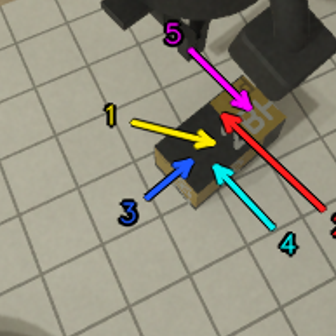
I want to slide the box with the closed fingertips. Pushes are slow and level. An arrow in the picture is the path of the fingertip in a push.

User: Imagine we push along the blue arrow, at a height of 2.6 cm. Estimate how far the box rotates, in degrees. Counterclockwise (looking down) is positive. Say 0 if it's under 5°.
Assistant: 0
